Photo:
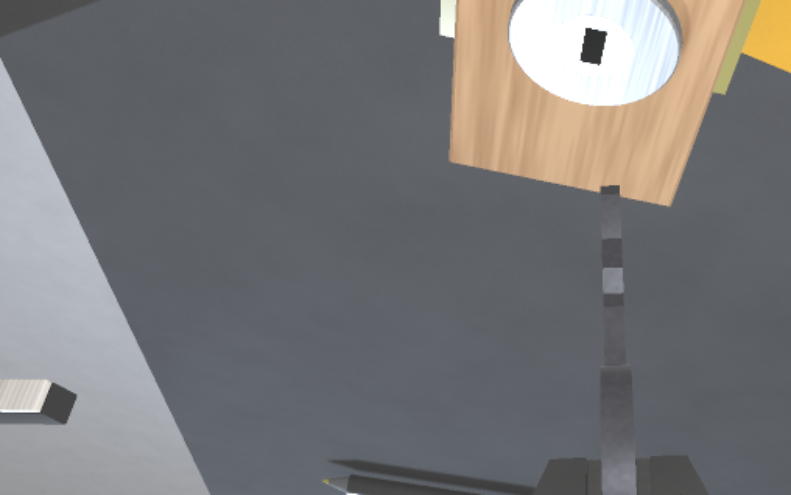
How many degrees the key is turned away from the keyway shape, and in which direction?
10° counterclockwise
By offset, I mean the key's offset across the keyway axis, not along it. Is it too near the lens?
Yes
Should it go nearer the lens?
No
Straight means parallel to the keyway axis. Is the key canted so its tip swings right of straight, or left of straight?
Left
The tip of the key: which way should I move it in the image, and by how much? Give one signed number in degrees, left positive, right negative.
-9°
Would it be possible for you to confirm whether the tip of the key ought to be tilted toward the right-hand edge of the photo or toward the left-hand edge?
It ought to be tilted toward the right-hand edge.
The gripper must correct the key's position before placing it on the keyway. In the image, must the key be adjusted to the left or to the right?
To the left
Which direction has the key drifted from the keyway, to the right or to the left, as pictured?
It has drifted to the right.
